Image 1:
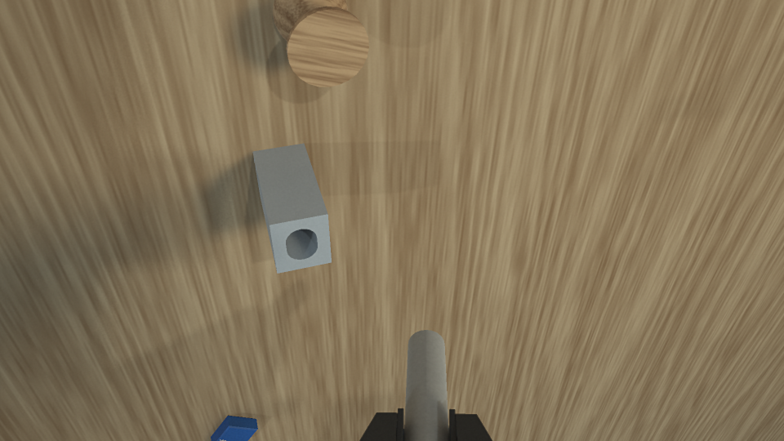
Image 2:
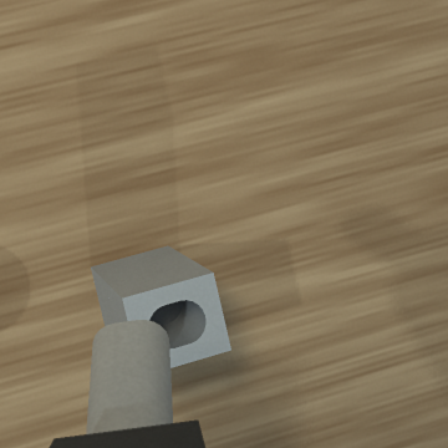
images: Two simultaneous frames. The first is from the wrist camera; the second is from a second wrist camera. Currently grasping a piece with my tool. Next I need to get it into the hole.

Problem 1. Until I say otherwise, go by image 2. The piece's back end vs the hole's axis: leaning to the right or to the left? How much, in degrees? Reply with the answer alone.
Left, 12°

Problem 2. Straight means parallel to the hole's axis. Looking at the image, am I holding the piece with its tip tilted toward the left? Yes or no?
No

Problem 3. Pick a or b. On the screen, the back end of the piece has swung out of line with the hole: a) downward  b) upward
a

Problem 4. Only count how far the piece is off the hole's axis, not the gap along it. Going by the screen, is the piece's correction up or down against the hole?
The correction is down on the screen.

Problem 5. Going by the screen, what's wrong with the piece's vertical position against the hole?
It's high

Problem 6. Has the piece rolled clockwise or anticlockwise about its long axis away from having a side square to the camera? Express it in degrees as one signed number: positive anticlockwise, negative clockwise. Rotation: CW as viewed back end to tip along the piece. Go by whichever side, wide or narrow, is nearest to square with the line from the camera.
12

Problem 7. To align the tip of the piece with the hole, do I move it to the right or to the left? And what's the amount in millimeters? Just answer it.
Right, 23.8 mm

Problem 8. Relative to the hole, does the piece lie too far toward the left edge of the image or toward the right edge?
It lies too far toward the left edge.

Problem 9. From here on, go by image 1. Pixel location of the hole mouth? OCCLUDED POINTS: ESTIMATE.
x=301, y=244

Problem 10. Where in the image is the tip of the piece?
x=426, y=351

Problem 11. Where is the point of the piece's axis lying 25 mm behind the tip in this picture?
x=426, y=434

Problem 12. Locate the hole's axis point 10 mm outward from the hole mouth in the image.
x=308, y=267

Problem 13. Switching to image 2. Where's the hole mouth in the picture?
x=177, y=324

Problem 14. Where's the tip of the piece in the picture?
x=131, y=344

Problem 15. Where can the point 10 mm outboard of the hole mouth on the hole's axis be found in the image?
x=190, y=336

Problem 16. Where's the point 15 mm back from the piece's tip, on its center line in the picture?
x=130, y=415

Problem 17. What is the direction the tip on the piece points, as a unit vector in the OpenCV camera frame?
[0.05, -0.41, 0.91]

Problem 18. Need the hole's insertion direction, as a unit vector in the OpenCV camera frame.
[-0.17, -0.03, 0.99]

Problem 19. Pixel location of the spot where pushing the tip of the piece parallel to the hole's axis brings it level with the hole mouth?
x=67, y=269

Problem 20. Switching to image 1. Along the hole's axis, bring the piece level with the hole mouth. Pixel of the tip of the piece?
x=356, y=182
